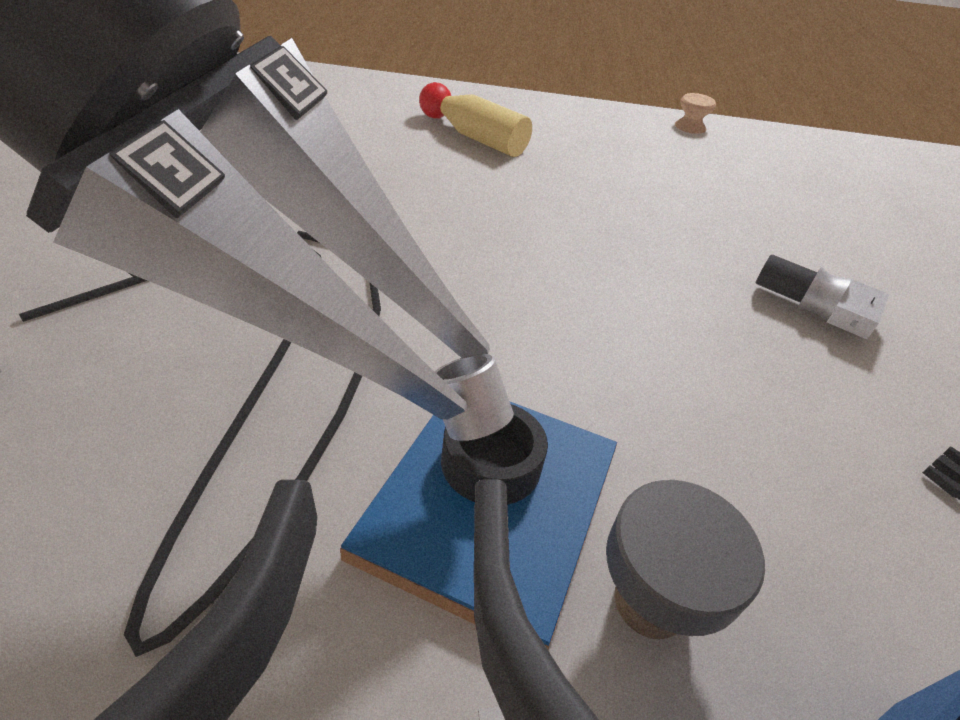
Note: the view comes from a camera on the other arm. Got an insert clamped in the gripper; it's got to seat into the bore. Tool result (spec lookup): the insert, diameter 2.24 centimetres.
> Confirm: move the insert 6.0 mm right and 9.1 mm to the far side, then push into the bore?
No. Tilt the insert's rear end 27 degrees right and 21 degrees to the near side, pivoting on its leading end. Then make that move, and slide it straight in.
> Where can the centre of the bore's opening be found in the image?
(496, 437)
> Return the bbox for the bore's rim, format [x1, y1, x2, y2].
[458, 410, 533, 467]
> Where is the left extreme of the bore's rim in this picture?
(458, 430)
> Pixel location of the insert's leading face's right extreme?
(513, 414)
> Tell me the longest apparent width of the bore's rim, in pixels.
76 px
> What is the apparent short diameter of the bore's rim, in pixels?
57 px
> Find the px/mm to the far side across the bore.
2.1
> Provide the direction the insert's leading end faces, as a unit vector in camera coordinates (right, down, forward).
[0.31, 0.91, 0.29]
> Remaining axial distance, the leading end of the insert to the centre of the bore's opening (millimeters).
15.6 mm
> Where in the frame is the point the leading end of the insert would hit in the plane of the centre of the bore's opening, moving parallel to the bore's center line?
(476, 453)
